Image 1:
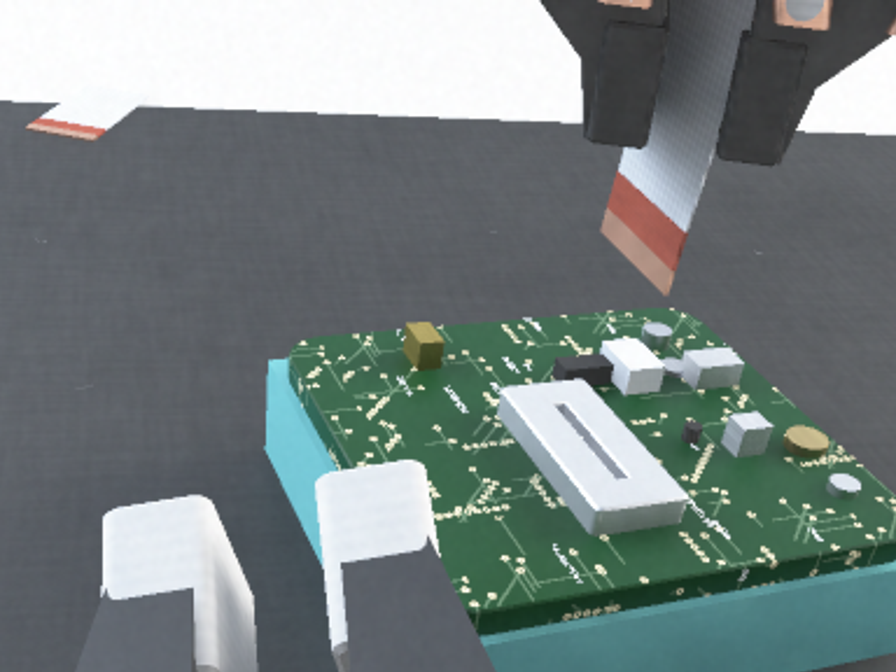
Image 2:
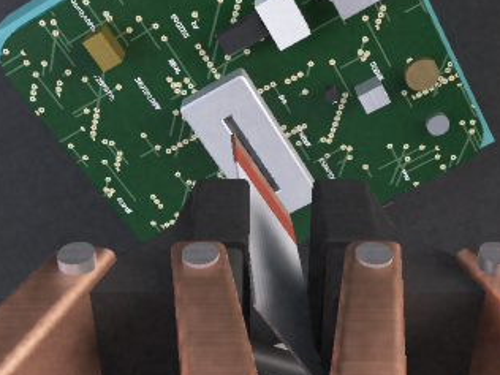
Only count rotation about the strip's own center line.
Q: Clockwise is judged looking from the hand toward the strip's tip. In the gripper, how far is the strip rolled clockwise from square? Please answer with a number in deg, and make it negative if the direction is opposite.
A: -30
